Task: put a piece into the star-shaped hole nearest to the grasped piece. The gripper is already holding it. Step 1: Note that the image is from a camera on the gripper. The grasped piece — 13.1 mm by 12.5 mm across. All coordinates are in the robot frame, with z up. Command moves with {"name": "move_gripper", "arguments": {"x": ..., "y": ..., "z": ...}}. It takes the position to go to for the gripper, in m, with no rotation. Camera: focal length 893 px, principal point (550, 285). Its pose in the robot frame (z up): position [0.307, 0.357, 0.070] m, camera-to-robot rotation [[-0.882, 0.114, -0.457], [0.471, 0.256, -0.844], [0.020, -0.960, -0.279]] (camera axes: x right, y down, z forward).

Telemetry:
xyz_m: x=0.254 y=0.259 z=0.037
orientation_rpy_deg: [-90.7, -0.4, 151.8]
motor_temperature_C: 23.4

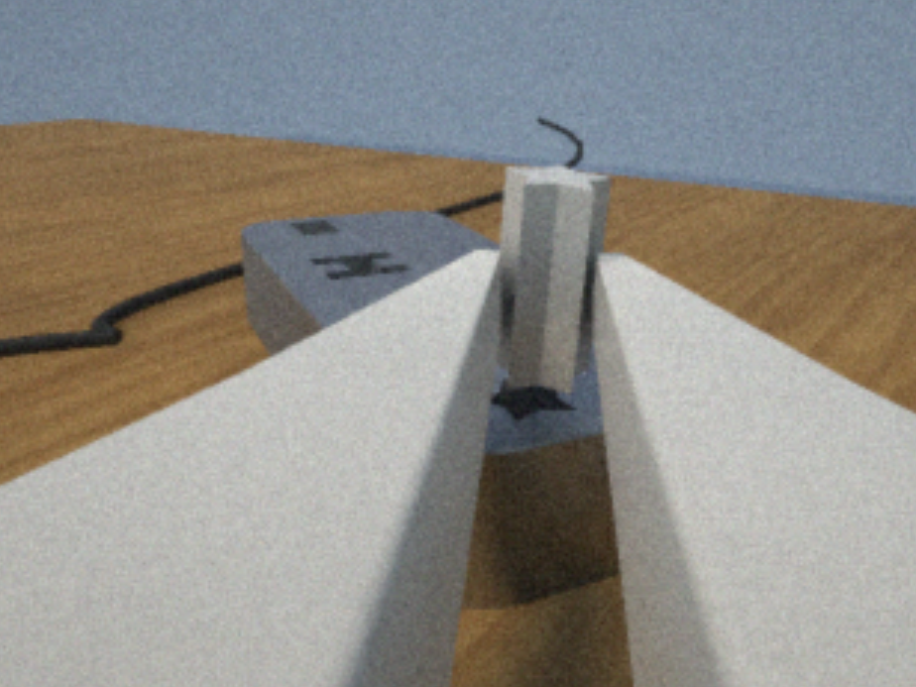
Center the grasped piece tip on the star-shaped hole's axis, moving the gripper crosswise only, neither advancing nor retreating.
{"name": "move_gripper", "arguments": {"x": 0.255, "y": 0.257, "z": 0.037}}

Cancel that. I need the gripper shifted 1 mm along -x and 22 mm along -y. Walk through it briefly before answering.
Now at x=0.254 y=0.259 z=0.037
Move by x=-0.001 y=-0.022 z=0.000
x: 0.254 - 0.001 = 0.253
y: 0.259 - 0.022 = 0.237
z: 0.037 + 0.000 = 0.037
=> {"name": "move_gripper", "arguments": {"x": 0.253, "y": 0.237, "z": 0.037}}
